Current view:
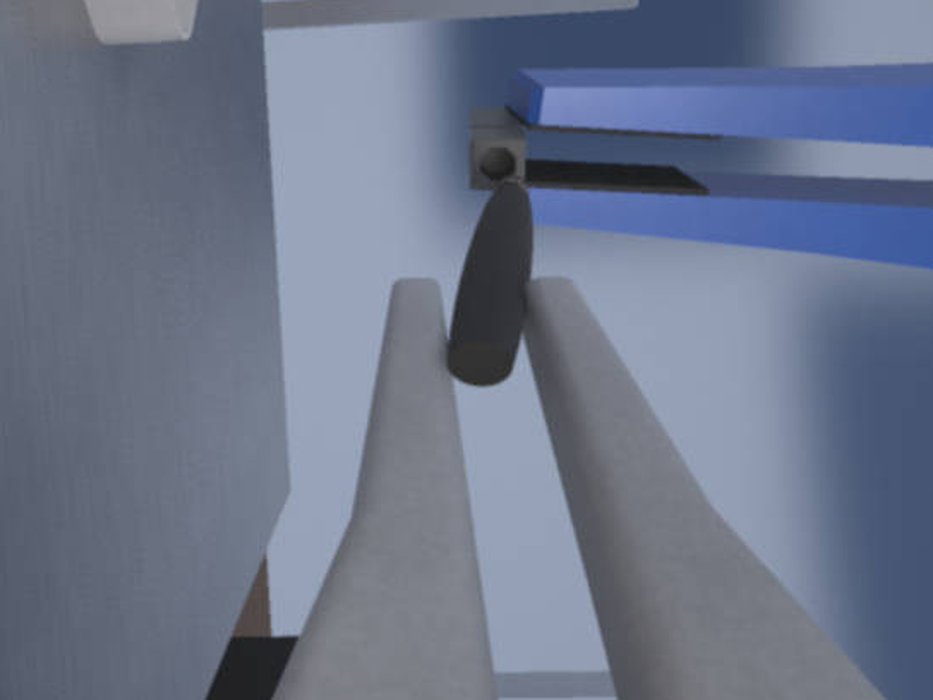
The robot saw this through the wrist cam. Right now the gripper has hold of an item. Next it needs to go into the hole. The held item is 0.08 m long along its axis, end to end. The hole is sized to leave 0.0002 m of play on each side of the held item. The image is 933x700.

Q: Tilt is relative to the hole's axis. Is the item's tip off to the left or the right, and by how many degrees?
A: The right, 4°
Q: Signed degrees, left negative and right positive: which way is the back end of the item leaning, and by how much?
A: -4°
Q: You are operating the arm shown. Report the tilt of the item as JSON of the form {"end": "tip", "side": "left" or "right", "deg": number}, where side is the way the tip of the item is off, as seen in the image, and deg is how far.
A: {"end": "tip", "side": "right", "deg": 4}
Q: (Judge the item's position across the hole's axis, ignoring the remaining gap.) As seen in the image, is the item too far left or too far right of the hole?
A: Too far right
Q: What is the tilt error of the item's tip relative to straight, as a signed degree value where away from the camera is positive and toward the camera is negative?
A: +7°
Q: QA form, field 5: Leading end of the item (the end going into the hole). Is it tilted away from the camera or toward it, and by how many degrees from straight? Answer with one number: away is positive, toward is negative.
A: 7°
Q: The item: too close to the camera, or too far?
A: Too far
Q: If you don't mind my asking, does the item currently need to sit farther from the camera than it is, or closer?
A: closer
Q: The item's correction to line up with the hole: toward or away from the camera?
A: Toward
